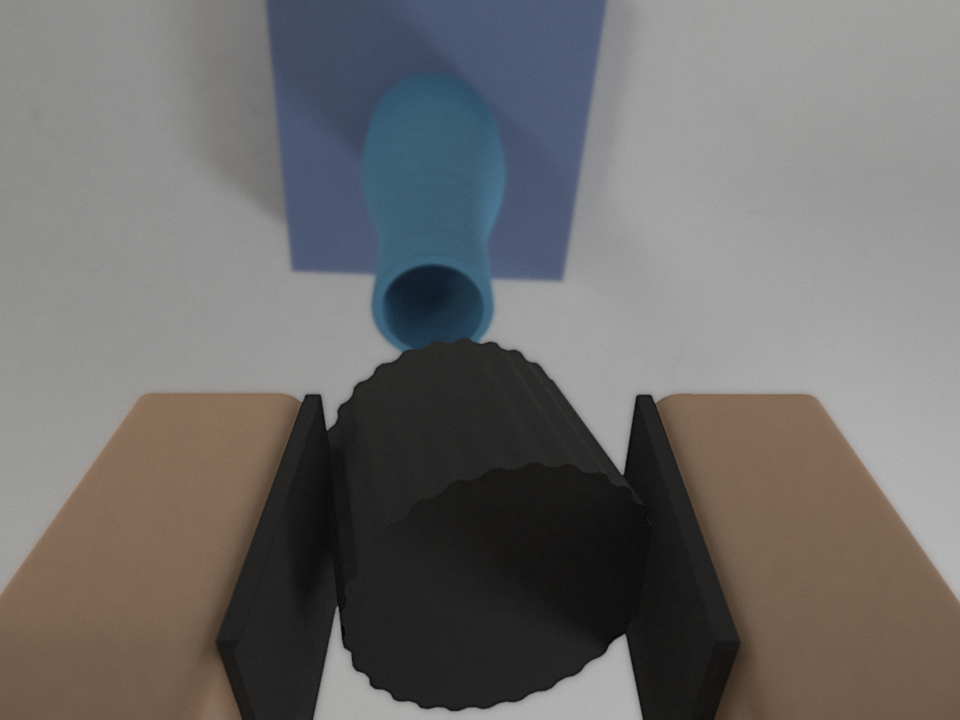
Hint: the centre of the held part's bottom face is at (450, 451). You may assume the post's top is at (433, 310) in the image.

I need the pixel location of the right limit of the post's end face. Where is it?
(494, 309)

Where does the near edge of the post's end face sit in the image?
(432, 253)

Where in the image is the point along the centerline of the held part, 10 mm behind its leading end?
(485, 541)

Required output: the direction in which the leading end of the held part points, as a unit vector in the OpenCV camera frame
[-0.26, -0.45, 0.85]

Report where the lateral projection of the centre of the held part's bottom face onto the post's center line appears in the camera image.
(432, 475)

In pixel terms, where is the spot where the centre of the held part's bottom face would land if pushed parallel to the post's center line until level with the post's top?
(446, 289)

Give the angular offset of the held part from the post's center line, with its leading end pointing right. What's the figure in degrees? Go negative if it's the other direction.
-12

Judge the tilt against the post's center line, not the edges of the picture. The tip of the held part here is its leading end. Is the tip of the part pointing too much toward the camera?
No

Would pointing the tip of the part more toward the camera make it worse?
No

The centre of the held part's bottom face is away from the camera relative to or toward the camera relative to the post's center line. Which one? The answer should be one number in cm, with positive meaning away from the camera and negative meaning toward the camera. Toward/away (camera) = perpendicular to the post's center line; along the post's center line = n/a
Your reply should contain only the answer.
-0.25

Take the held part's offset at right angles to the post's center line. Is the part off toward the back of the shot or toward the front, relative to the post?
Toward the front
